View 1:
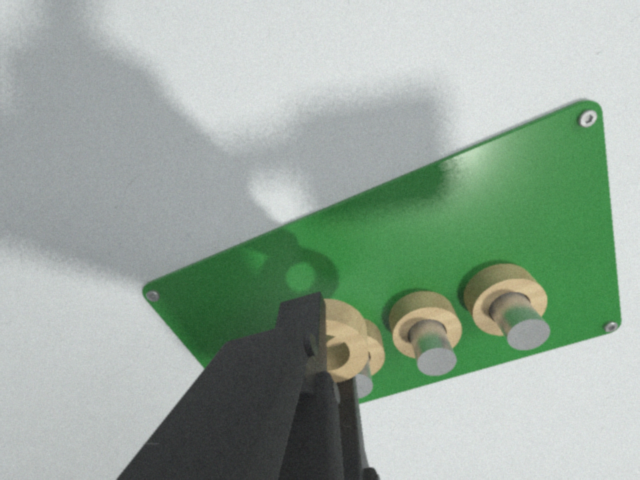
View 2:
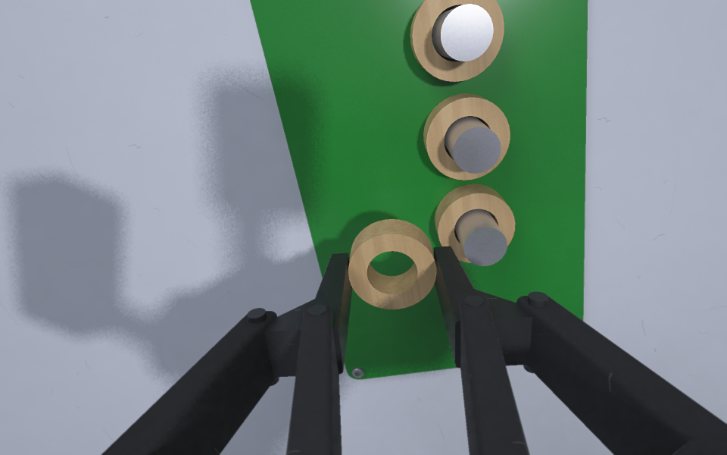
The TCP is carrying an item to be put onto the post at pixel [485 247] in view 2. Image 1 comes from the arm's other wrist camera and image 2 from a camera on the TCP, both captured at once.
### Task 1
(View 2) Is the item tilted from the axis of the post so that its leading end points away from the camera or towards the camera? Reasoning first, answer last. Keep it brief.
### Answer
If it were straight, the item would be seen about 27° from end-on
It's seen about 30° from end-on
Its back end leans 30 - 27 = 3° away from the camera, so its leading end points towards the camera
=> towards
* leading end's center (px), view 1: (327, 330)
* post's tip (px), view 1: (354, 386)
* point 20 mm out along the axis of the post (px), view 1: (358, 435)
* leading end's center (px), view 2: (391, 256)
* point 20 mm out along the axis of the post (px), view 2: (500, 277)
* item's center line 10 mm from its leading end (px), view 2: (392, 271)
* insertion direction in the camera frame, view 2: [0.03, -0.40, 0.92]
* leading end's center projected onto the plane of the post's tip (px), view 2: (391, 255)
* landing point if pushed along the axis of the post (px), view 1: (327, 328)
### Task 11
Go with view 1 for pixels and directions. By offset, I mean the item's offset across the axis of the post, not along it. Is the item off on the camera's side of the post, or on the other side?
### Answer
the camera's side
